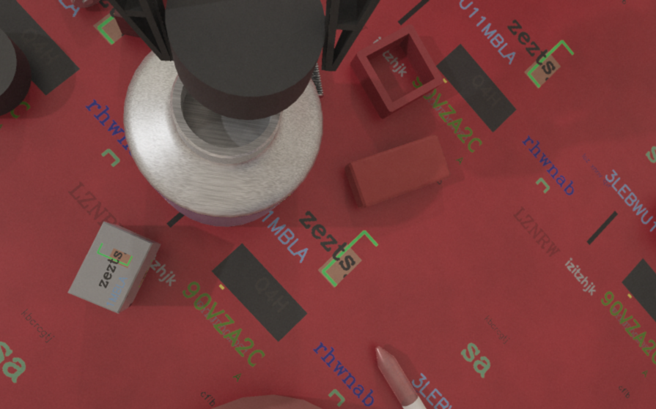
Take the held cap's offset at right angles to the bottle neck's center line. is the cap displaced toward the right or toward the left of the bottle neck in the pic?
toward the right
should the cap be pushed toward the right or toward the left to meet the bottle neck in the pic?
toward the left
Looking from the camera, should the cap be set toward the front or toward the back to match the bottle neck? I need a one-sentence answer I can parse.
It should be set toward the front.
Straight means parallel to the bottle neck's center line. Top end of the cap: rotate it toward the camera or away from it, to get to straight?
Toward
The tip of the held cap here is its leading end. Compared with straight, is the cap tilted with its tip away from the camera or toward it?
It's tilted with its tip toward the camera.
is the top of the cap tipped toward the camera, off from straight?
no
